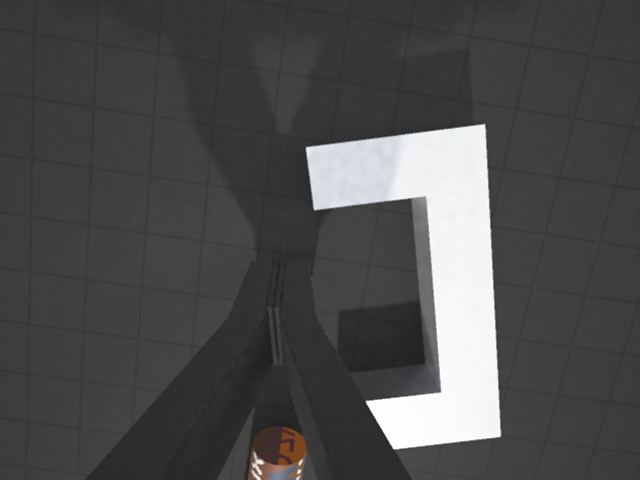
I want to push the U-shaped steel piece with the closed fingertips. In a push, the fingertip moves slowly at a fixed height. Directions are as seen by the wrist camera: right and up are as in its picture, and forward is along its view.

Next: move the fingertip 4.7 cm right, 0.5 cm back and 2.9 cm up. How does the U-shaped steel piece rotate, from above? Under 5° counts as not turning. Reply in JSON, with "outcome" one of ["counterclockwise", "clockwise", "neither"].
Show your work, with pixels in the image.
The push goes from (281, 289) to (464, 177).
In the image, it goes mostly right.
The center of mass is at (422, 290).
The push's line passes above the center of mass.
Pushing right, above the center of mass, turns it clockwise.
Answer: {"outcome": "clockwise"}
